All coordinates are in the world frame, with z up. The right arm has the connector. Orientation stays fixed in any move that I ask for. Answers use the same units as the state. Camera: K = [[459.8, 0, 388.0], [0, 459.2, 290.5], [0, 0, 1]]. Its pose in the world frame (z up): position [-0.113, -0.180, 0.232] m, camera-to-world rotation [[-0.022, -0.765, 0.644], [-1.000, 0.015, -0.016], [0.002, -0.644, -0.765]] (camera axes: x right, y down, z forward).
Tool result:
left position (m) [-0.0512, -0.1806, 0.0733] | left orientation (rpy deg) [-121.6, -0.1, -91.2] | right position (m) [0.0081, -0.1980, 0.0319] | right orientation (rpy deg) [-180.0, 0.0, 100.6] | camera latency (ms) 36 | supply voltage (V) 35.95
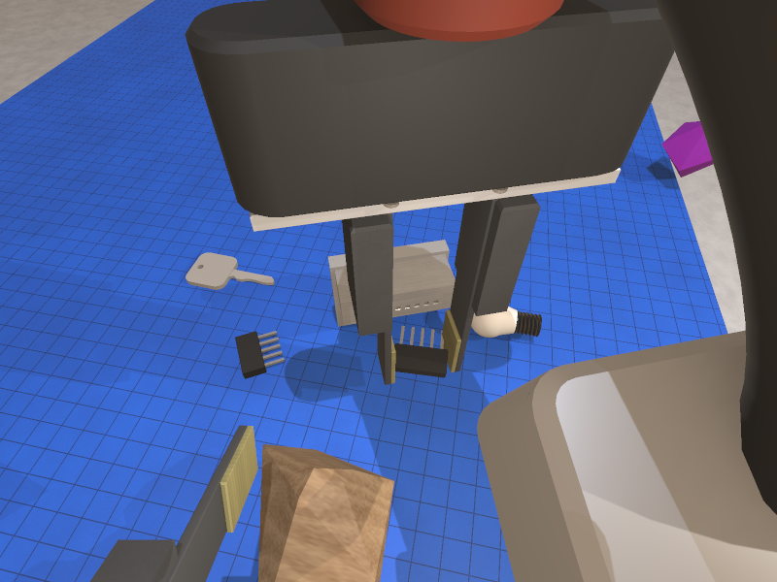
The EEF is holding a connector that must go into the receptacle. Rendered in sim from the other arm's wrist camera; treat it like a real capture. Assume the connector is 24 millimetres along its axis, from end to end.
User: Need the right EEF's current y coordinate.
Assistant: -0.1980 m
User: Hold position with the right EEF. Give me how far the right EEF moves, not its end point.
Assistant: [0.0000, 0.0000, 0.0000]
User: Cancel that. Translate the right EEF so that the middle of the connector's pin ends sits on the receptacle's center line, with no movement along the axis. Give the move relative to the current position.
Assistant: [0.0001, -0.0003, 0.0017]
